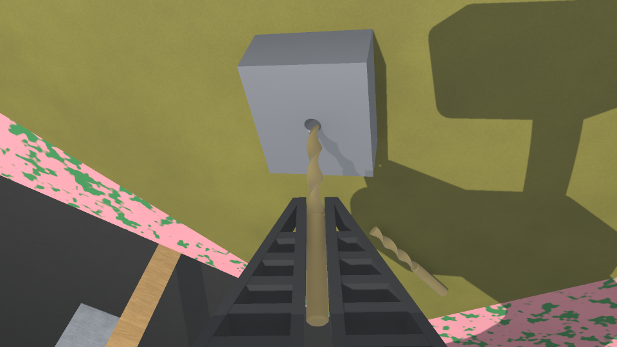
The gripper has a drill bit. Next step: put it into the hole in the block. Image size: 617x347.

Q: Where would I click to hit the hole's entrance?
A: [312, 125]
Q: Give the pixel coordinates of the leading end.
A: [314, 130]
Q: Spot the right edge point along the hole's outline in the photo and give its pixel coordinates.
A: [320, 128]
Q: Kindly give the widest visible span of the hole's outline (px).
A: 17 px
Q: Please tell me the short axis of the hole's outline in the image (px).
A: 12 px
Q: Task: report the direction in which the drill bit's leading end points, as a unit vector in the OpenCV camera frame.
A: [0.00, -0.72, 0.70]
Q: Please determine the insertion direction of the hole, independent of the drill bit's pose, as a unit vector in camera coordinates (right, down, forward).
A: [0.19, -0.71, 0.67]
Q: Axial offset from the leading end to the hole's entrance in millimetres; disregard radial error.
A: 2.1 mm
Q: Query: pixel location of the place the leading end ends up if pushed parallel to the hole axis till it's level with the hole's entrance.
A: [315, 126]
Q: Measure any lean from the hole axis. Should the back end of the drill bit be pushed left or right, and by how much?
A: Left, 11°
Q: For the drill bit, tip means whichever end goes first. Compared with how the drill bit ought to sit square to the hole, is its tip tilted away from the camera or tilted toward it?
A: Away from the camera
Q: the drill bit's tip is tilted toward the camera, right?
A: no
